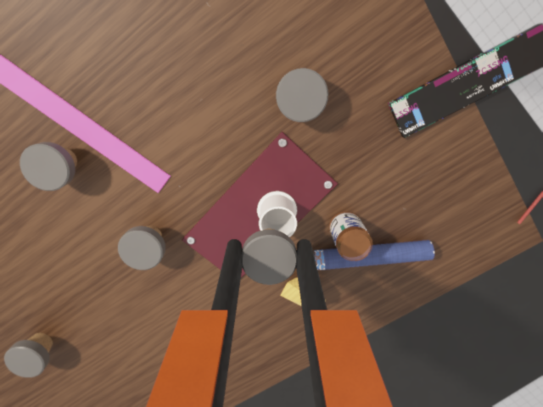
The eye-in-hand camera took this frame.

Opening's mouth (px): [277, 224]
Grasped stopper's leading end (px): [269, 241]
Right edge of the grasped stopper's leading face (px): [283, 240]
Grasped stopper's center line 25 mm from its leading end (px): [269, 261]
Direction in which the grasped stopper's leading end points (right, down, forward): [0.00, -0.33, 0.94]
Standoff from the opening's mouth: 20.9 mm
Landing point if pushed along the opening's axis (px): [269, 227]
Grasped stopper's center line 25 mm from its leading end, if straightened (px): [269, 261]

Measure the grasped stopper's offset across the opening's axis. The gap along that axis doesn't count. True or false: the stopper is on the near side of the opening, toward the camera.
False

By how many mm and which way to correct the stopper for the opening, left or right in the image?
6.1 mm right

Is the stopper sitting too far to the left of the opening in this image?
Yes
